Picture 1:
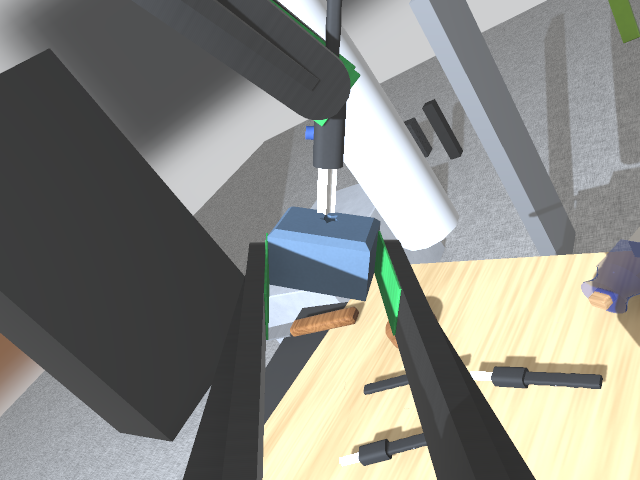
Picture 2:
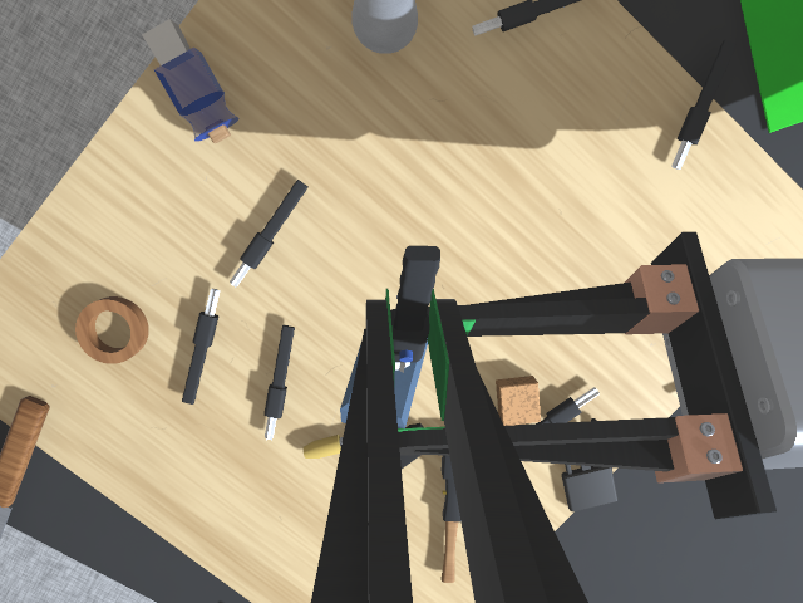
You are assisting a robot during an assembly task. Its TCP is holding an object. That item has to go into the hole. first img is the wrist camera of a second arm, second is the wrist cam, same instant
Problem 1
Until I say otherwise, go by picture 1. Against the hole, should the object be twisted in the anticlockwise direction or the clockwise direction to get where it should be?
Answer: clockwise
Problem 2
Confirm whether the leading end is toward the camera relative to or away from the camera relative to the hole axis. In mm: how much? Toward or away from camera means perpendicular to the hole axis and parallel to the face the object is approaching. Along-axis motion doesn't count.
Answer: Toward, 6.9 mm
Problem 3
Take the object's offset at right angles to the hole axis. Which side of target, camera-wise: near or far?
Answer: Near.
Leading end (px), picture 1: (325, 211)
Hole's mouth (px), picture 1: (329, 218)
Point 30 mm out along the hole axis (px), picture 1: (333, 118)
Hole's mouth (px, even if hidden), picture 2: (376, 365)
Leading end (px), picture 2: (400, 365)
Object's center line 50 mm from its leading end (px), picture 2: (415, 292)
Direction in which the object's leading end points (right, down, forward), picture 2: [-0.06, 0.41, 0.91]
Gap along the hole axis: 5.6 mm
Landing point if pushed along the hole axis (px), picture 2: (399, 371)
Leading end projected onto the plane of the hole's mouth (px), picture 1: (324, 229)
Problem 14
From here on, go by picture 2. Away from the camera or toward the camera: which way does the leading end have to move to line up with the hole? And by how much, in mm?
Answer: Away, 0.6 mm
